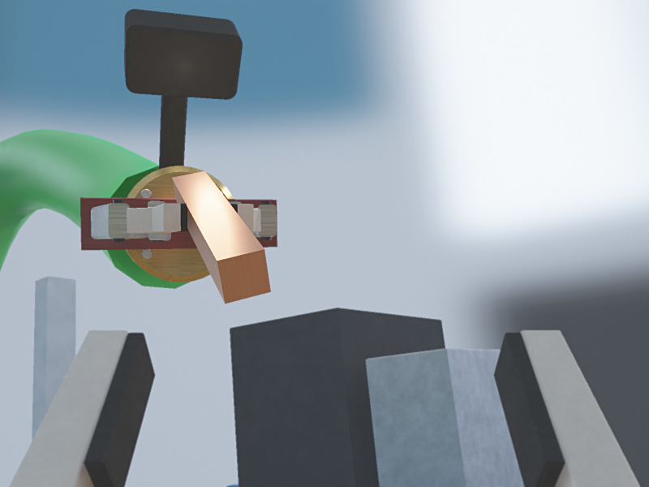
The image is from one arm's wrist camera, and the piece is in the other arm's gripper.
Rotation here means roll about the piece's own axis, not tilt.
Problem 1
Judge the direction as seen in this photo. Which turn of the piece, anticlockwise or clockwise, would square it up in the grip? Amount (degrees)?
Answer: 12.4 degrees clockwise
